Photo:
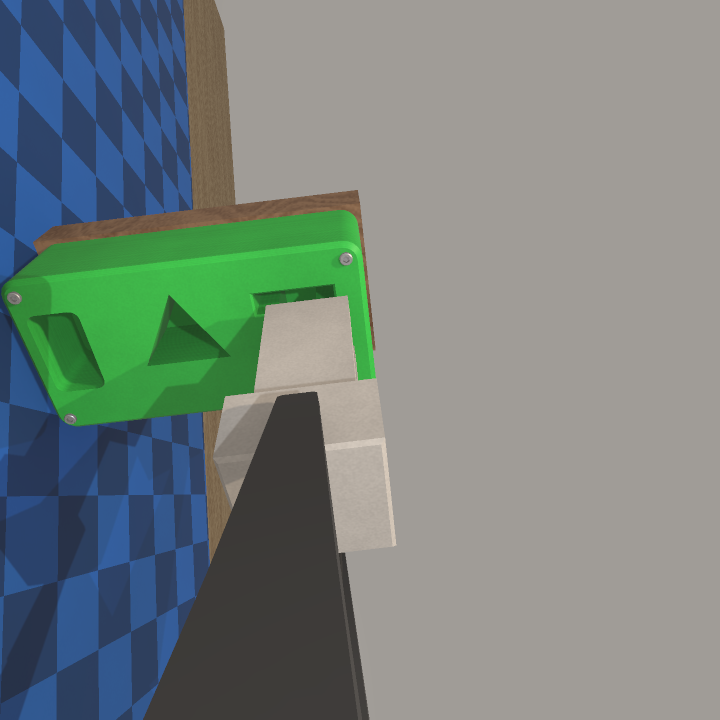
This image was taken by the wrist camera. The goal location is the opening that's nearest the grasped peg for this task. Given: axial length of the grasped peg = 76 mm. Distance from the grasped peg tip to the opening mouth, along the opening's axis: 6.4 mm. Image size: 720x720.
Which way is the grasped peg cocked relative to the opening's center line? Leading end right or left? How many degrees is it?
1° left
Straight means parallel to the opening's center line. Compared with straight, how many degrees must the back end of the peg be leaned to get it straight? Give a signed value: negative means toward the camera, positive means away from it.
-4°
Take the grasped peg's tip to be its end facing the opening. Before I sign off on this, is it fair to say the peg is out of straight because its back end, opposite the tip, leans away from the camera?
Yes
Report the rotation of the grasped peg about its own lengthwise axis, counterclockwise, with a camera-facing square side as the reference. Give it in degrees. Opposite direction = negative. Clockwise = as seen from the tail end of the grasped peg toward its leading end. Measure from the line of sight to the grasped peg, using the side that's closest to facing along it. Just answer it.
9
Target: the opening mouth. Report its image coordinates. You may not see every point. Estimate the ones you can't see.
(298, 326)
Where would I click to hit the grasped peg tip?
(312, 334)
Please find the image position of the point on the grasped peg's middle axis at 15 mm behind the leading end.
(312, 360)
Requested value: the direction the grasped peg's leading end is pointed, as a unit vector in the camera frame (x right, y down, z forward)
[-0.06, -0.58, 0.81]
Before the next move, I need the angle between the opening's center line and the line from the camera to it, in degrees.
28
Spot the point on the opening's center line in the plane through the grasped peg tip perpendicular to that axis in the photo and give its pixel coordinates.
(298, 335)
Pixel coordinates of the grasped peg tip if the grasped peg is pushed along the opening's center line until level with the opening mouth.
(313, 326)
